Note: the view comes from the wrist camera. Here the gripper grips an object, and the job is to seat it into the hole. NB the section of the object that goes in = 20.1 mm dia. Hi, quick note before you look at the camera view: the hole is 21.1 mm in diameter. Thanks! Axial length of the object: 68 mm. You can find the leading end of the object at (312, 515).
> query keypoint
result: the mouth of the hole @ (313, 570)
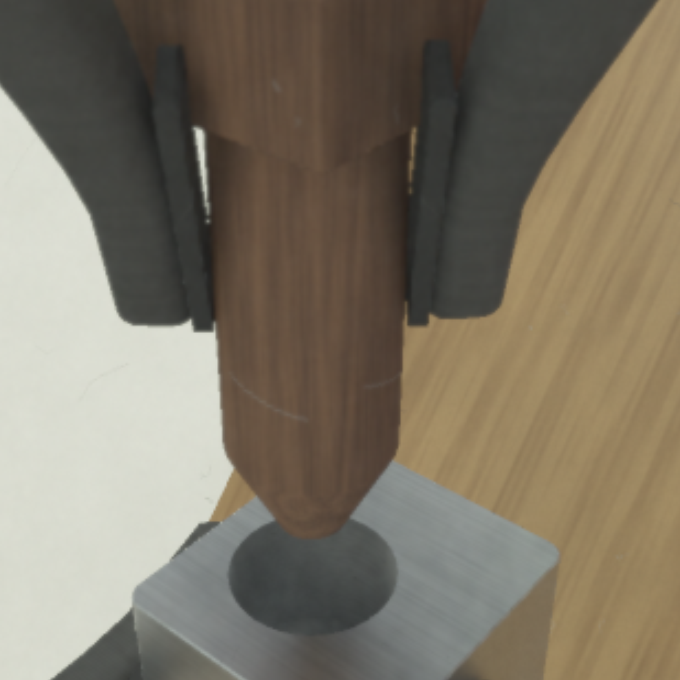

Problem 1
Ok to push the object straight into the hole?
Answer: Yes. It's lined up and straight, so slide it straight in.
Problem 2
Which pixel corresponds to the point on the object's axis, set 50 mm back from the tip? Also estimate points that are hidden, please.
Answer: (307, 125)
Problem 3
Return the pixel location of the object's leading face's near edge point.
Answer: (312, 539)
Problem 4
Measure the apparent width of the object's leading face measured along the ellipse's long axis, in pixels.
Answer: 68 px
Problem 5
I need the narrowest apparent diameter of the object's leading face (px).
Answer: 46 px
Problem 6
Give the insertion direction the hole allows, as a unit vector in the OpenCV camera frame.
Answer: [0.00, 0.83, 0.55]
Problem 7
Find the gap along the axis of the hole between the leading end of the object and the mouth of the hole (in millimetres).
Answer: 9 mm
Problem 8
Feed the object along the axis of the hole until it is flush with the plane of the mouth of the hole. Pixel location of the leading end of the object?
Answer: (313, 572)
